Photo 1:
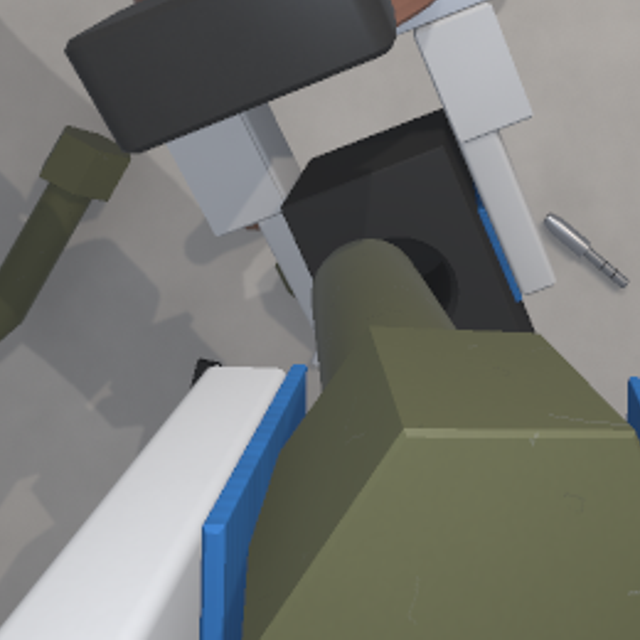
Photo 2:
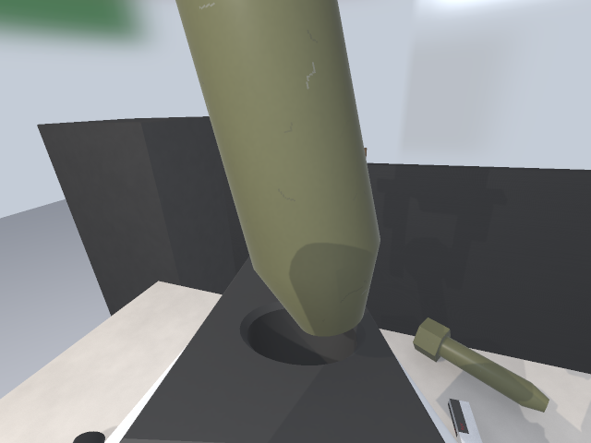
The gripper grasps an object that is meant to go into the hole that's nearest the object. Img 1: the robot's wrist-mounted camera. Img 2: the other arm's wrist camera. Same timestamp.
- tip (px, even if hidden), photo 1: (359, 275)
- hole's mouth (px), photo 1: (399, 293)
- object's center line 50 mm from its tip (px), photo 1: (387, 351)
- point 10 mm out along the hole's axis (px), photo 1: (396, 312)
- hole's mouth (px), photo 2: (302, 325)
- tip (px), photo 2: (330, 314)
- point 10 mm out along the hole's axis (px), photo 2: (304, 287)
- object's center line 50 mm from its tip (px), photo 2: (268, 49)
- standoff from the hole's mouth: 9.0 mm
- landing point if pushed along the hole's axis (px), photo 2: (328, 355)
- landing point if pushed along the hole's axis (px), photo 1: (363, 259)
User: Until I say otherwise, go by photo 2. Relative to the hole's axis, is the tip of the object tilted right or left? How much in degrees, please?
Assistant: right, 15°
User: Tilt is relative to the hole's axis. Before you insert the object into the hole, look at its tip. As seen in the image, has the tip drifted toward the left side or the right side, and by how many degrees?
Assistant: The right side, 15 degrees
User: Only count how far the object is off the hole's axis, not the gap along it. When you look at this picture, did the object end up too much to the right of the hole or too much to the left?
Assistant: right
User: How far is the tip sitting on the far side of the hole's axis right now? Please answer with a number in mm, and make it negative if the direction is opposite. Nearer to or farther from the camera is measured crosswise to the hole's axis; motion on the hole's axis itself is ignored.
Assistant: -11.6
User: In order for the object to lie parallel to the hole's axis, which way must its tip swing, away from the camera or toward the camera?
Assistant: toward
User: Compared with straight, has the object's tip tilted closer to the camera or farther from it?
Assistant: Farther from the camera.
